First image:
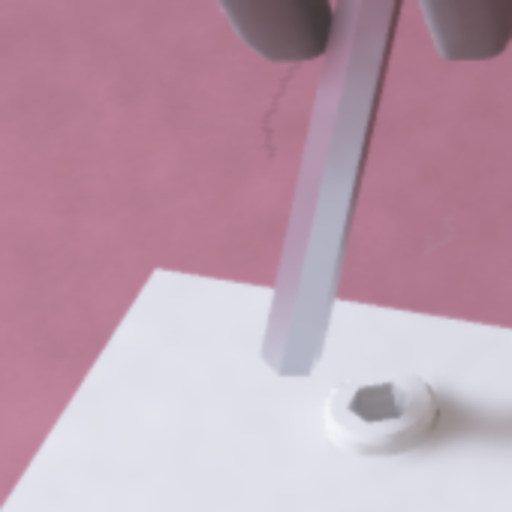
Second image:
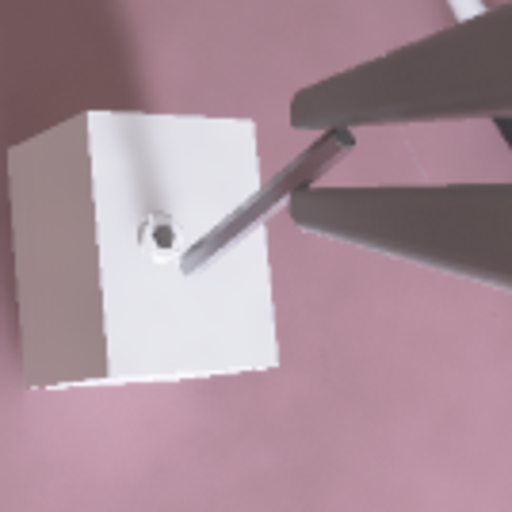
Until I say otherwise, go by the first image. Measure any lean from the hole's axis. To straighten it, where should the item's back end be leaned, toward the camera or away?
It should be leaned away from the camera.
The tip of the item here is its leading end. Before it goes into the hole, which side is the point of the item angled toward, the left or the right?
It's angled toward the left.
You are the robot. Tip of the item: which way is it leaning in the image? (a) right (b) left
b
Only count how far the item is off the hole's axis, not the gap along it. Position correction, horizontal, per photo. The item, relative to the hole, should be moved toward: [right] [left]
Right
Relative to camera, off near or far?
Far
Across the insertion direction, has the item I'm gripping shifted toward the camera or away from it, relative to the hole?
It has shifted away from the camera.
